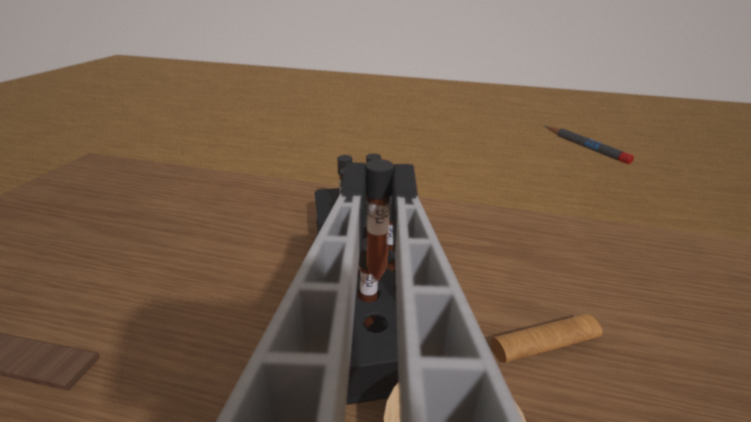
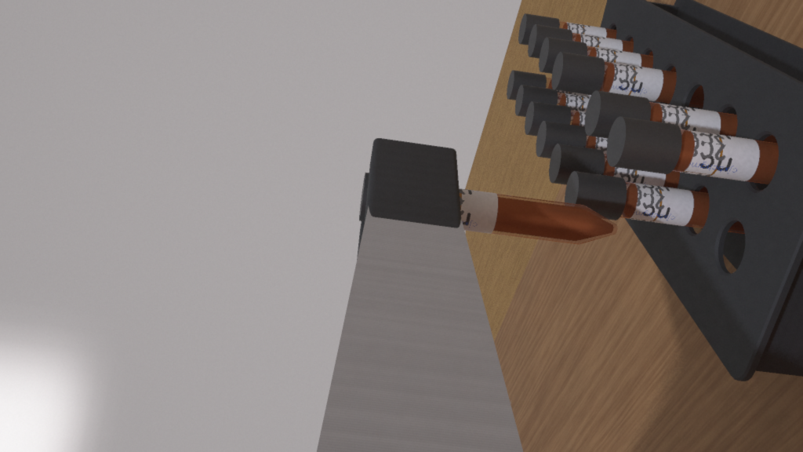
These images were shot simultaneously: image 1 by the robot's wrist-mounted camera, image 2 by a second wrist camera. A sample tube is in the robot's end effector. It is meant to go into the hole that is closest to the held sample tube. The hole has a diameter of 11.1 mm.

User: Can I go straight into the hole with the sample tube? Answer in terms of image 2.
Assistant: Yes. It's lined up and straight, so guide it straight in.
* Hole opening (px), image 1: [375, 322]
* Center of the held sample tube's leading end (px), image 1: [376, 279]
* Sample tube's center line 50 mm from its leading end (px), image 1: [379, 170]
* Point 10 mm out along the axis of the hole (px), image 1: [376, 305]
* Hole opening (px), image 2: [729, 246]
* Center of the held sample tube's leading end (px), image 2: [615, 229]
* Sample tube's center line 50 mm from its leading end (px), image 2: [372, 198]
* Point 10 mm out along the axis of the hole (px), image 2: [682, 240]
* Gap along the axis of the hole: 23.8 mm
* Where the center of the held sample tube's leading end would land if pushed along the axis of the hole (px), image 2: [727, 244]
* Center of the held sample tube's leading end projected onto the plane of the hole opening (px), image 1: [375, 320]
